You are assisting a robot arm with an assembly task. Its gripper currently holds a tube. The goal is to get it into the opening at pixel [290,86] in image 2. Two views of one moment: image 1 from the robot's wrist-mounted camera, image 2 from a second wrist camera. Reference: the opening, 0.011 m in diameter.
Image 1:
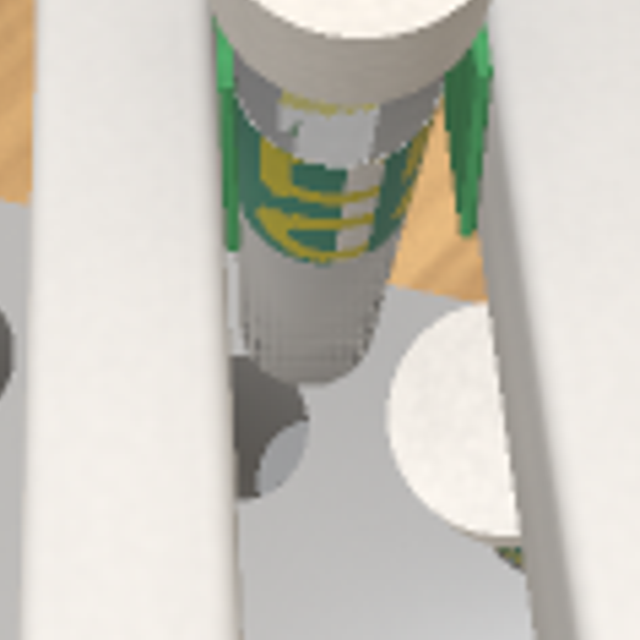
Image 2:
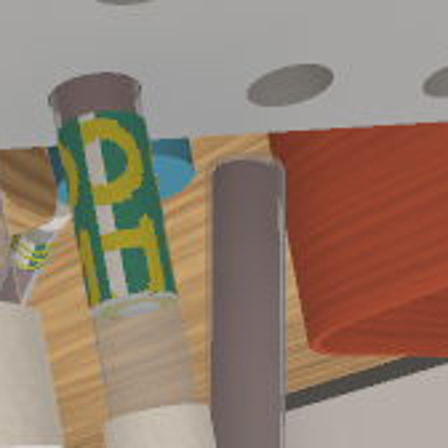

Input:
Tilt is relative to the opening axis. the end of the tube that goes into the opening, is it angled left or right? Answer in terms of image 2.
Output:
right
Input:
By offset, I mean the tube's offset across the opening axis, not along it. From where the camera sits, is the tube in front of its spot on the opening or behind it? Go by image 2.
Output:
behind
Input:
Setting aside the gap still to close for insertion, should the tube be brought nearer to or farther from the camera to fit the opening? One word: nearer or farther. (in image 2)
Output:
nearer
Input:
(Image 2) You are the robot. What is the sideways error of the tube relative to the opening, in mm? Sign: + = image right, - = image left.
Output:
-7.4 mm
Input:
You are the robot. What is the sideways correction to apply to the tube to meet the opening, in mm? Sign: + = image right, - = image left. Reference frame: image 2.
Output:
+7.4 mm
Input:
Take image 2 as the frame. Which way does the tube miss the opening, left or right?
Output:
left
